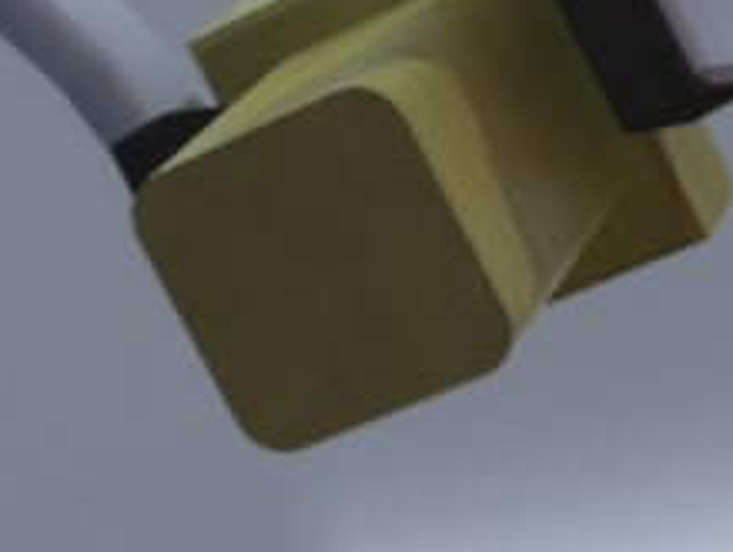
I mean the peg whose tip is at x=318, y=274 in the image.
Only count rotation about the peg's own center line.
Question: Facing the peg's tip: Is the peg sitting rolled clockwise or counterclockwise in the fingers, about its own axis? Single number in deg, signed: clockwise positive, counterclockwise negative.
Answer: 5

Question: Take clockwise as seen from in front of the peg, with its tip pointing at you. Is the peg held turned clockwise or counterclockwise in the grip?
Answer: Clockwise
